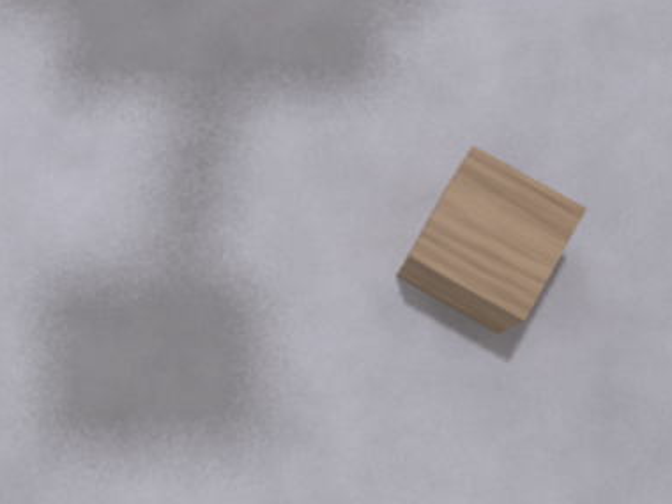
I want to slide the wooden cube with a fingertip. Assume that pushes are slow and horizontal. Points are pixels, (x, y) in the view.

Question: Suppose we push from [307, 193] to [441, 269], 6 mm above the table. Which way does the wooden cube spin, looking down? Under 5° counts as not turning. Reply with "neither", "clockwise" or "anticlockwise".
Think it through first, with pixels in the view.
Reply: In the view, it goes mostly right.
The center of mass is at [486, 244]. Projected to the push's height, it's at [479, 250].
The push's line passes below the center of mass.
Pushing right, below the center of mass, turns it counterclockwise.
Answer: anticlockwise
